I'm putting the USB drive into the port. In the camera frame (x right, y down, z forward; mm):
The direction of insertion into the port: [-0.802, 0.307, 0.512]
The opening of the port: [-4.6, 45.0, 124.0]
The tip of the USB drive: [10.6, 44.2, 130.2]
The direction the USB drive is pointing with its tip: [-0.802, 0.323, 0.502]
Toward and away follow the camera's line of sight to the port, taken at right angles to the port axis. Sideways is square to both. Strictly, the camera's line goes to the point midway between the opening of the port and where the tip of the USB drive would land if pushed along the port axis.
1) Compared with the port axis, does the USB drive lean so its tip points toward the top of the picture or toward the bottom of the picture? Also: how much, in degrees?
down, 1.1°
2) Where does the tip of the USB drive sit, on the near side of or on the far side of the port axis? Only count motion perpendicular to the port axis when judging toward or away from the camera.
far side
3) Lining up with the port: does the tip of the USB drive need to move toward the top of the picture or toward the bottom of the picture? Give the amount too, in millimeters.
down, 0.5 mm
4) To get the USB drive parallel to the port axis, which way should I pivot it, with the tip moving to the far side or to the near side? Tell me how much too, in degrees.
far side, 0.3°
